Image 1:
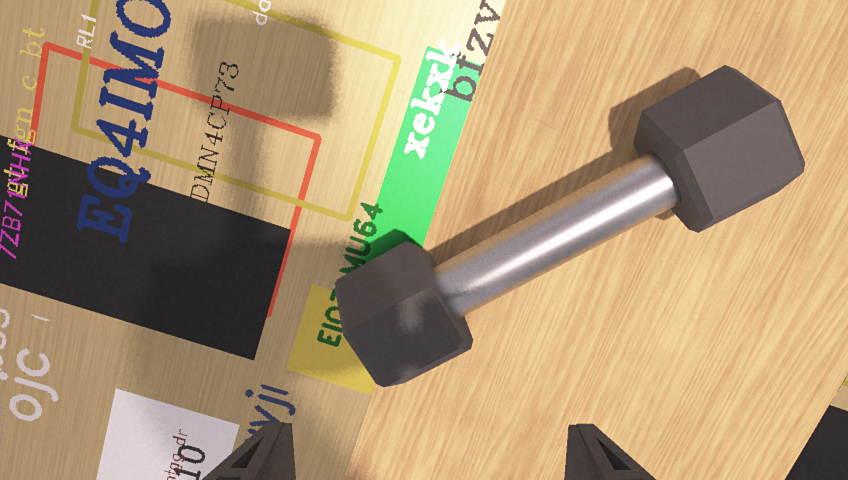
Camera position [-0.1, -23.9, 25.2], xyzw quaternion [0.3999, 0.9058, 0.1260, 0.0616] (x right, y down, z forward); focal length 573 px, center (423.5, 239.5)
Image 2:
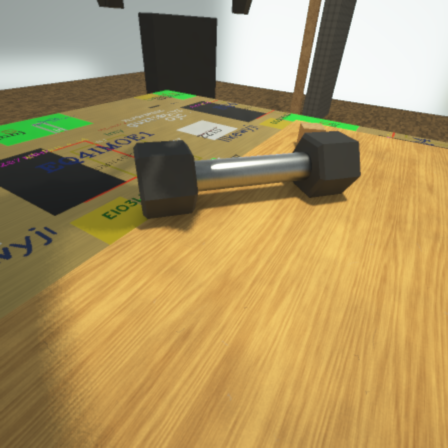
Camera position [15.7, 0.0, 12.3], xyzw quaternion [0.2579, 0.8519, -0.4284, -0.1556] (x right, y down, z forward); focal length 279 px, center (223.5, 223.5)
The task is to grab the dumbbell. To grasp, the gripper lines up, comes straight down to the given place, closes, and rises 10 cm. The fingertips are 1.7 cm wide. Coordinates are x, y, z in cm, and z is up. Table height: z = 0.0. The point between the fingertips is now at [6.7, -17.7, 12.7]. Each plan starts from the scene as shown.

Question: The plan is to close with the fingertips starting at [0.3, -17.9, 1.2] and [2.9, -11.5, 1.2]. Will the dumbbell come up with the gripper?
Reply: Yes

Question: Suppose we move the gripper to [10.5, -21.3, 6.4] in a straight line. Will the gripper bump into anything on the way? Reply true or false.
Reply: false

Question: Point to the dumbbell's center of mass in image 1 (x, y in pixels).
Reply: [551, 237]

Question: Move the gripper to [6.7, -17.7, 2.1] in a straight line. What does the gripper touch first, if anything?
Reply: The dumbbell
